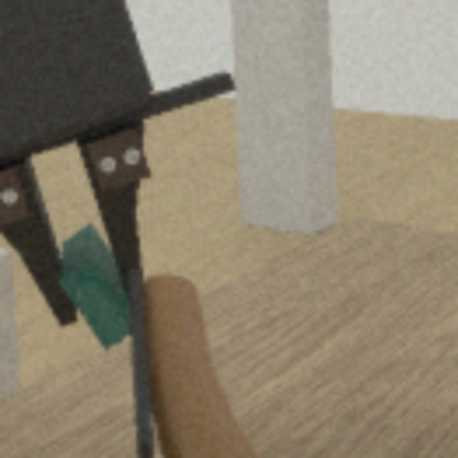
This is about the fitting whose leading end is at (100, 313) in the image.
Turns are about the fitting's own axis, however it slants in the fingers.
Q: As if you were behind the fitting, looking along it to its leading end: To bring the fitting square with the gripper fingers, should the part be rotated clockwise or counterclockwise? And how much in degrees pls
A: 16 deg counterclockwise
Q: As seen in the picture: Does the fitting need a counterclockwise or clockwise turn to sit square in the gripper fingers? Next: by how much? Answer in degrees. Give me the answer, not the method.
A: 16 deg clockwise
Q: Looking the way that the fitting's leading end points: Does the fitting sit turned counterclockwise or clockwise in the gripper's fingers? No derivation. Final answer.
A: clockwise
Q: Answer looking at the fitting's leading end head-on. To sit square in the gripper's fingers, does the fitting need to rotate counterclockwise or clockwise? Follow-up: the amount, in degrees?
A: 16 deg clockwise
